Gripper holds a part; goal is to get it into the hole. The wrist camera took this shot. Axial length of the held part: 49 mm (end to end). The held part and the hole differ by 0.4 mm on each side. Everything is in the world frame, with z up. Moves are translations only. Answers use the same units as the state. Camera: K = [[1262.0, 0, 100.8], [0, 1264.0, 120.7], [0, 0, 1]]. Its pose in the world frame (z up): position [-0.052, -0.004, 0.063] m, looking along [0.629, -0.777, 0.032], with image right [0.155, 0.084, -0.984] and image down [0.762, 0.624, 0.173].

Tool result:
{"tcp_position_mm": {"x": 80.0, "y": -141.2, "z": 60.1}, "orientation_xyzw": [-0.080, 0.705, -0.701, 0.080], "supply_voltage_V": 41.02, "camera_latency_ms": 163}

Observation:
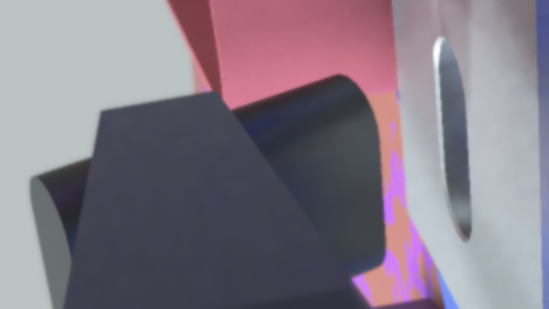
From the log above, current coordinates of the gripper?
{"x": 80.0, "y": -141.2, "z": 60.1}
